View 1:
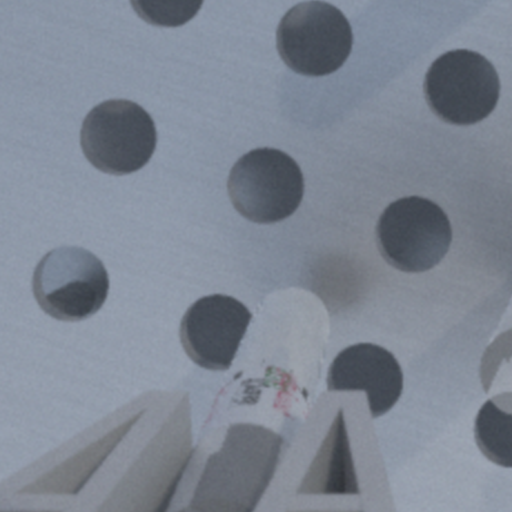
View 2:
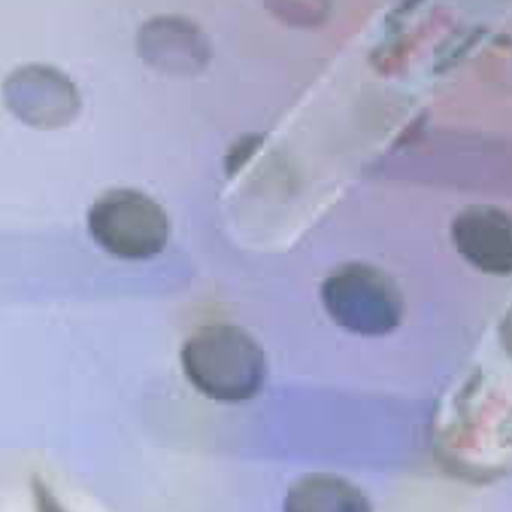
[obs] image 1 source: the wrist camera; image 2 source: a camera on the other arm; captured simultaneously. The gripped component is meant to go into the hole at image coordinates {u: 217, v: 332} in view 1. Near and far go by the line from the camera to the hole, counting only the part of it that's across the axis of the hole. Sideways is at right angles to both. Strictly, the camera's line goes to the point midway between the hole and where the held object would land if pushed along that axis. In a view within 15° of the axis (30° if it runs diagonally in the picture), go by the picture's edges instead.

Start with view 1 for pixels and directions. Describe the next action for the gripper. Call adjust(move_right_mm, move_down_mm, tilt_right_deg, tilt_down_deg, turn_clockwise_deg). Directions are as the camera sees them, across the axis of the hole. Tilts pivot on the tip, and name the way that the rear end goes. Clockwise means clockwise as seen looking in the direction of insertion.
adjust(-11.3, 3.5, -11, 0, 0)
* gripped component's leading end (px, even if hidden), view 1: (291, 323)
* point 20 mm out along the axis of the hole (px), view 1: (158, 380)
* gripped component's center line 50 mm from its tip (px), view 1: (242, 472)
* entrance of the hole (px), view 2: (128, 223)
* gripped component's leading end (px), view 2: (255, 218)
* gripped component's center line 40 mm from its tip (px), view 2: (438, 19)
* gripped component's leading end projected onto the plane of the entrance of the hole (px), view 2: (231, 271)
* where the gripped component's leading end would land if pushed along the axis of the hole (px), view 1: (313, 302)
